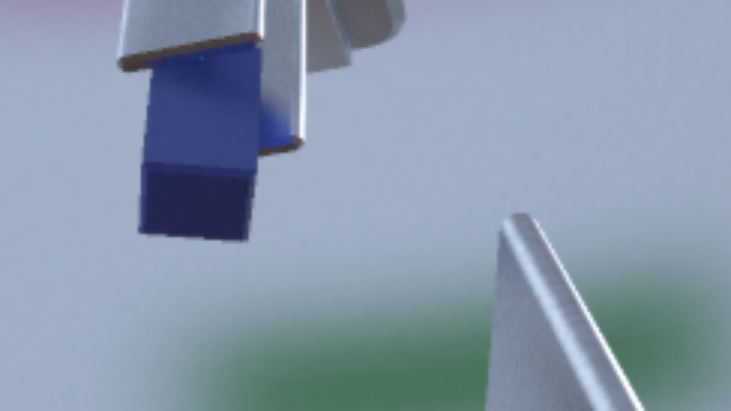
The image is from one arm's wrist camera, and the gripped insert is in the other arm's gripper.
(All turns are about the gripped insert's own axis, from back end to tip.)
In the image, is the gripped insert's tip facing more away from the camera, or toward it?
Toward
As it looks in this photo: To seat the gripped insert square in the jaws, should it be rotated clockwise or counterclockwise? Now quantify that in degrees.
Counterclockwise, 21°
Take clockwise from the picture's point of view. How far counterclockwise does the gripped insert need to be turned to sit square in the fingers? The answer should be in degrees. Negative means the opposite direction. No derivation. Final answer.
21
